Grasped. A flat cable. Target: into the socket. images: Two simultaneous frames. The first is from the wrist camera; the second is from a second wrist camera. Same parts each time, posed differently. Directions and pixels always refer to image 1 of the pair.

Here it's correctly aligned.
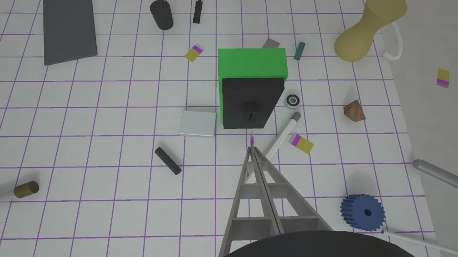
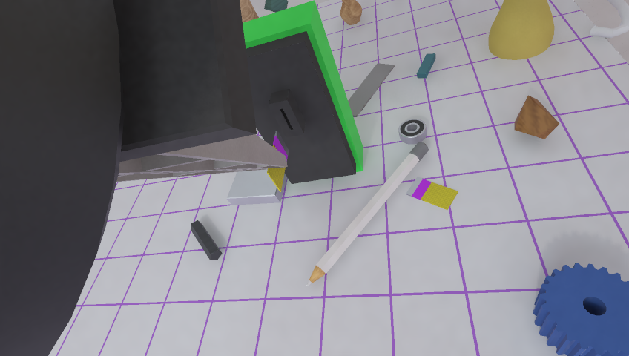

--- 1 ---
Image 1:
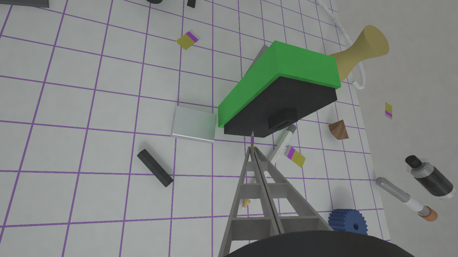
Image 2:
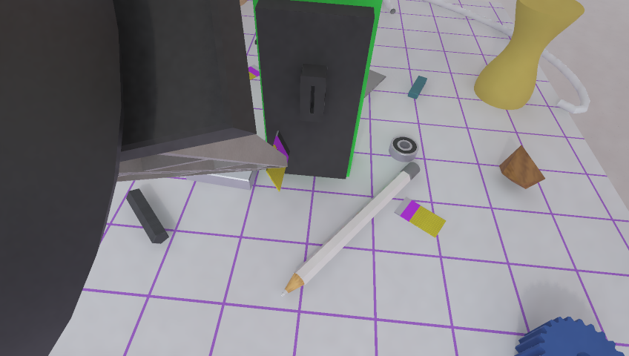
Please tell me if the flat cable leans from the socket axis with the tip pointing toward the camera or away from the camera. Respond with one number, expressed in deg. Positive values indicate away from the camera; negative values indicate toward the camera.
2
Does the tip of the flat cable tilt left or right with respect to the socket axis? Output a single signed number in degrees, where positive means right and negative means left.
2
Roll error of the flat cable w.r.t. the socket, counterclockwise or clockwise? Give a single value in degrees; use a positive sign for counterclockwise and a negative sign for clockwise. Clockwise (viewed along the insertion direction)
21
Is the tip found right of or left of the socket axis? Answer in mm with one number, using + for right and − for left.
-25.4
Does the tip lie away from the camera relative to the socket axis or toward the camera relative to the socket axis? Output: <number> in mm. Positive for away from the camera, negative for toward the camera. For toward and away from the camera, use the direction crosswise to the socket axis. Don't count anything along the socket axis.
14.7
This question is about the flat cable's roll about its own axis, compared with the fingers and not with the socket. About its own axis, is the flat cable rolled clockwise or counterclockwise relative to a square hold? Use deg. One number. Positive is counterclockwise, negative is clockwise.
0

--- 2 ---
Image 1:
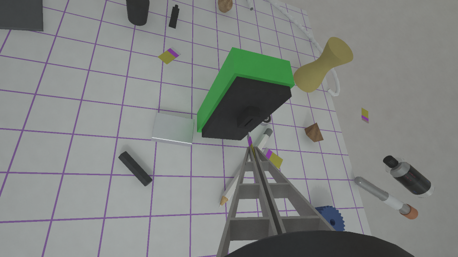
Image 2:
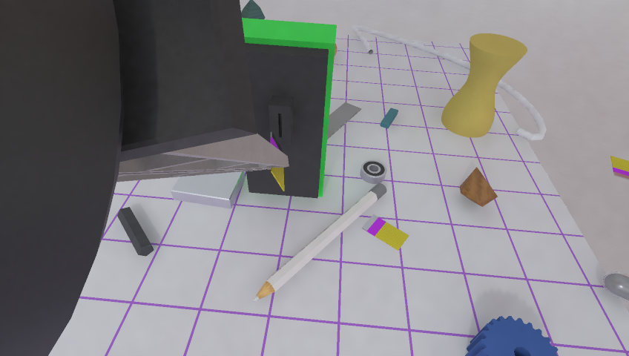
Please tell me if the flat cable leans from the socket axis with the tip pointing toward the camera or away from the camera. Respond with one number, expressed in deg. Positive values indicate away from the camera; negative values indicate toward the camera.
-7
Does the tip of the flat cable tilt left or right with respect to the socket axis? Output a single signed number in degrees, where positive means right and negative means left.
-7
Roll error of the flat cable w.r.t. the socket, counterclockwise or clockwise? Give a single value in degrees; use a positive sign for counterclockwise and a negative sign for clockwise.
21
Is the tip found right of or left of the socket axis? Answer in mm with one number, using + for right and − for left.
-1.5
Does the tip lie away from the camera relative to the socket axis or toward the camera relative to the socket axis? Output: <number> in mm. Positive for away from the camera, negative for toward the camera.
2.5
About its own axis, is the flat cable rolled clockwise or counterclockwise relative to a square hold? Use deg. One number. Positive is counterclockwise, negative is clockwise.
-1

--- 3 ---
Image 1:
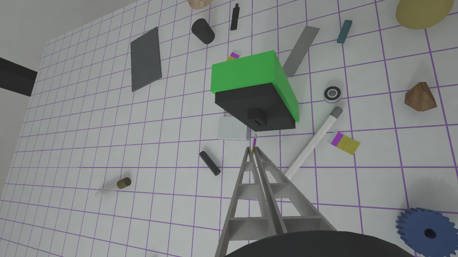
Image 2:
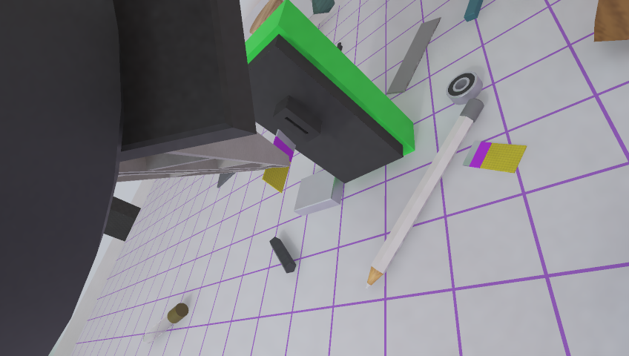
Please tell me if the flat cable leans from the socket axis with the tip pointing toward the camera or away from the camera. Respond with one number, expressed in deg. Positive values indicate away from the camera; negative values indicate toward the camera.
-6
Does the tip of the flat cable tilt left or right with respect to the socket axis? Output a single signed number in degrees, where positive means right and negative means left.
10
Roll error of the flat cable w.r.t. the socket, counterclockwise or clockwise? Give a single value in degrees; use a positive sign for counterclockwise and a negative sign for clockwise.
-16
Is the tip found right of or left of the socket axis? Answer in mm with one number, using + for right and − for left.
-1.4
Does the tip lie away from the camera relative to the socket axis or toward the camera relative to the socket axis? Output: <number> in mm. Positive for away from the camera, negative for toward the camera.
-4.1
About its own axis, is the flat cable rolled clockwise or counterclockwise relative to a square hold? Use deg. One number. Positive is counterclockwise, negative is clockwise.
12

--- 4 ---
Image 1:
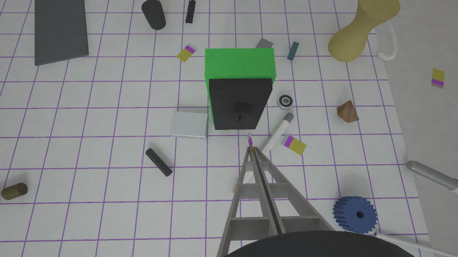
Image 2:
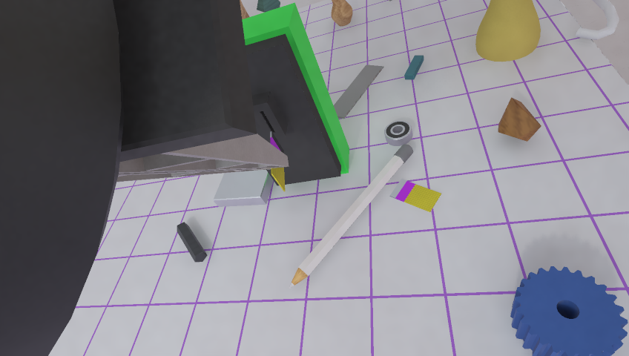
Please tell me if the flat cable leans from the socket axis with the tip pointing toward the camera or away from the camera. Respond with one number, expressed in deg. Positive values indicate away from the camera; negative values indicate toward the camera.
-4
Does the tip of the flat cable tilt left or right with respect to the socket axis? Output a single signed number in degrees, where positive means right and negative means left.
-9
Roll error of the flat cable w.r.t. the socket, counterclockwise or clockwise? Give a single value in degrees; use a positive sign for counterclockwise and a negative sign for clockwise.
0
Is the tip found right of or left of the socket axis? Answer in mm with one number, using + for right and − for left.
6.9
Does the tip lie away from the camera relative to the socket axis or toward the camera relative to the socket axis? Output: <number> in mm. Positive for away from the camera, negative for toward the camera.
2.4
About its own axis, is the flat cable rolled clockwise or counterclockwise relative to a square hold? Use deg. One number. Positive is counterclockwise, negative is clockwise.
0

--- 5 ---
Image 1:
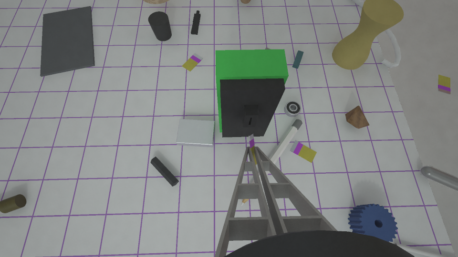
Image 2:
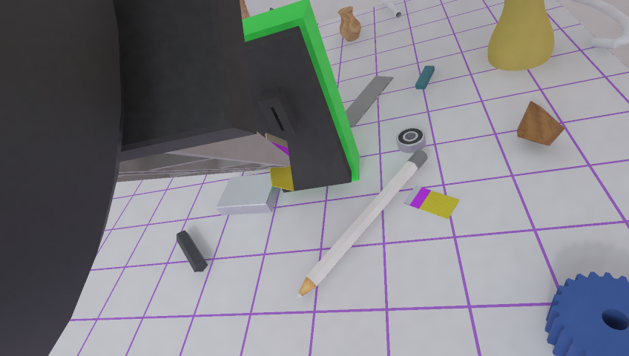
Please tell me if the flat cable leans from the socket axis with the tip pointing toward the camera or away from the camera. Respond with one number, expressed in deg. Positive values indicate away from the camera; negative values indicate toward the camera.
-27
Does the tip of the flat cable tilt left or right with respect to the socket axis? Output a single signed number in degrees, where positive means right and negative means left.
-3
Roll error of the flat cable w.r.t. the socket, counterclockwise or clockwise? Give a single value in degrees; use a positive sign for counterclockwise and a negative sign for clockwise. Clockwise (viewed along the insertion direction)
21
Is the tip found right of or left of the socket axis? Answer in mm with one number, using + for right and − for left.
-0.3
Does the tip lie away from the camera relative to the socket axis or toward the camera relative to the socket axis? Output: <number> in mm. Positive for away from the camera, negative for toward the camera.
3.0
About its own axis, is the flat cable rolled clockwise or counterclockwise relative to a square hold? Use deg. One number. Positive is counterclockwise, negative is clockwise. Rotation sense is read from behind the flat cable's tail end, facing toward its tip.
19
